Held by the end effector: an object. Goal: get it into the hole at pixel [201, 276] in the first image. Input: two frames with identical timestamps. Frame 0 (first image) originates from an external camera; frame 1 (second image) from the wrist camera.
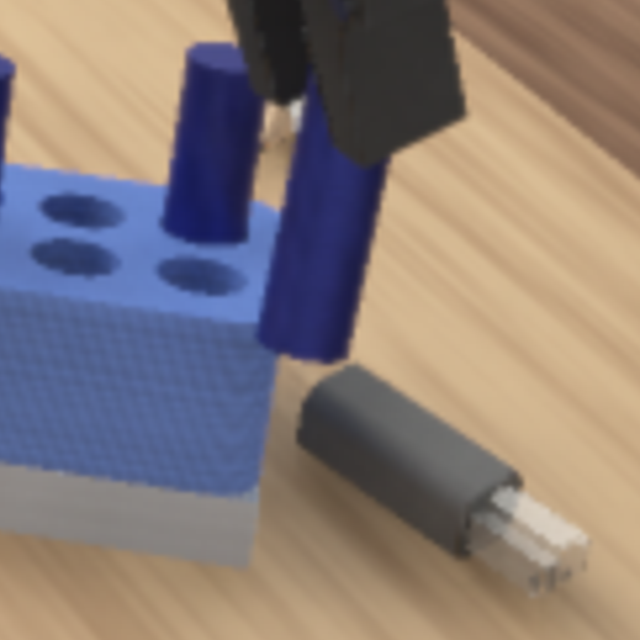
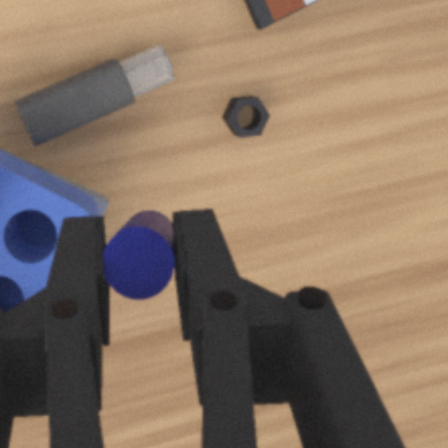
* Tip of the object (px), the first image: (302, 346)
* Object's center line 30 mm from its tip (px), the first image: (341, 157)
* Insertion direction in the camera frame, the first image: [-0.09, 0.94, 0.32]
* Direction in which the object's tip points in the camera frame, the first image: [-0.15, 0.96, 0.23]
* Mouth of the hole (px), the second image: (30, 236)
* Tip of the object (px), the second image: (149, 236)
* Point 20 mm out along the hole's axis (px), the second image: (19, 251)
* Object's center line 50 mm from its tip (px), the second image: (139, 259)
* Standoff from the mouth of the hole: 3 mm
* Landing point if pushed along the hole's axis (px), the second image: (149, 234)
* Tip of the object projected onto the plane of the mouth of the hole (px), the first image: (299, 364)
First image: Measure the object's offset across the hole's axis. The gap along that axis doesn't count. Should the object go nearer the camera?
No
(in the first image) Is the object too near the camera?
Yes
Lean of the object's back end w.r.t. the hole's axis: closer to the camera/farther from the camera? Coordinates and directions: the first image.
Farther
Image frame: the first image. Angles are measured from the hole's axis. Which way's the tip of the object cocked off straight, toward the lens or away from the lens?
Toward
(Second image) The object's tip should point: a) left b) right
a
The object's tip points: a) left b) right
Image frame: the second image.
b
